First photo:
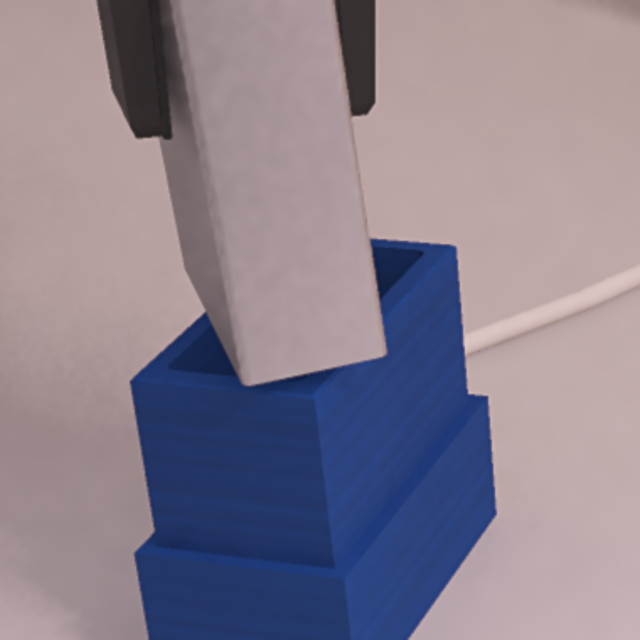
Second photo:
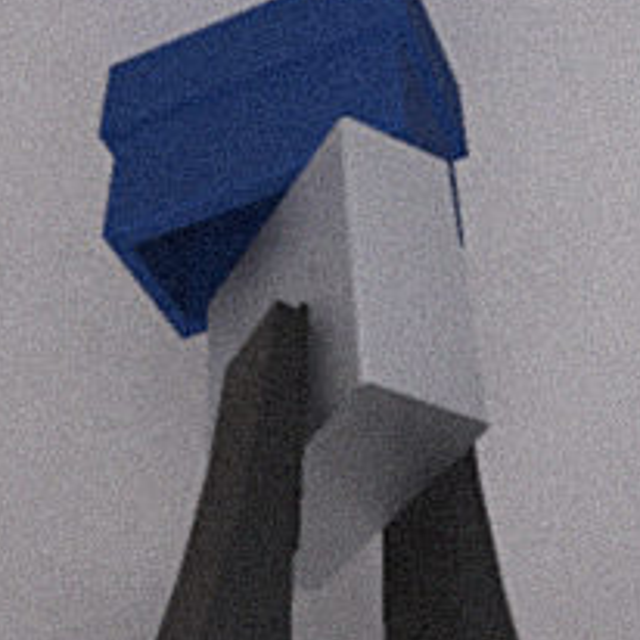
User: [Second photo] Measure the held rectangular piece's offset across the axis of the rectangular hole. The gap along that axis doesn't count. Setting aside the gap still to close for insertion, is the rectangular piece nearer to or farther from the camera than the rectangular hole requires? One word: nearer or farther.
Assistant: nearer
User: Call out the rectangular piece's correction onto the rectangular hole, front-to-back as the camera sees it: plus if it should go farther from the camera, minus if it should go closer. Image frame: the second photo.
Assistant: +2.4 mm
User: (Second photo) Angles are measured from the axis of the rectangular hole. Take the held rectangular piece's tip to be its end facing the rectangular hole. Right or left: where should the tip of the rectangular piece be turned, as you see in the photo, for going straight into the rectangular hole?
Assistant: right
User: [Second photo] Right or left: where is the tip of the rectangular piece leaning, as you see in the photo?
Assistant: left
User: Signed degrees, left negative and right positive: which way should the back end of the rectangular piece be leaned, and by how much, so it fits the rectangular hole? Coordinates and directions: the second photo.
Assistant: -1.9°
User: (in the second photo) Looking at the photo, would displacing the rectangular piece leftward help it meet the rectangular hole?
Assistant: Yes
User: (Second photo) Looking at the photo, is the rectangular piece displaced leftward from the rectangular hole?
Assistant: No
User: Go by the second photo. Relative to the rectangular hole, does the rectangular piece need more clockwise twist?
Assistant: Yes.
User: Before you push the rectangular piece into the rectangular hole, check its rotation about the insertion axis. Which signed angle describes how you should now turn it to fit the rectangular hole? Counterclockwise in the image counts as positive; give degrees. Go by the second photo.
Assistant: -35.8°
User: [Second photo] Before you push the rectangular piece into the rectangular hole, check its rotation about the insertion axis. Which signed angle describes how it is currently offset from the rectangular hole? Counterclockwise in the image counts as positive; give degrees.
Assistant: +35.8°
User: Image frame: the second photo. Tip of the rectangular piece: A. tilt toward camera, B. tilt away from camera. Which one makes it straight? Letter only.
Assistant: B
